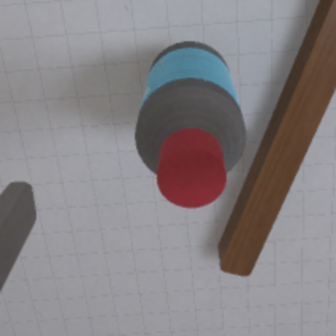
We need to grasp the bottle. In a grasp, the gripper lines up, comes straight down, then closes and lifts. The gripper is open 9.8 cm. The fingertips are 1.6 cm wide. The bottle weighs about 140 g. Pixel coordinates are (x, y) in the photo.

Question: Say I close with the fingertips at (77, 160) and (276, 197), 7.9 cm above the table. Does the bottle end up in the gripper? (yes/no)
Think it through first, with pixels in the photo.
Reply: Way in: clear.
The fingers overlap it by 2.8 cm from their tips.
They meet a corner or a slope.
That's too steep for friction to hold.
Answer: no
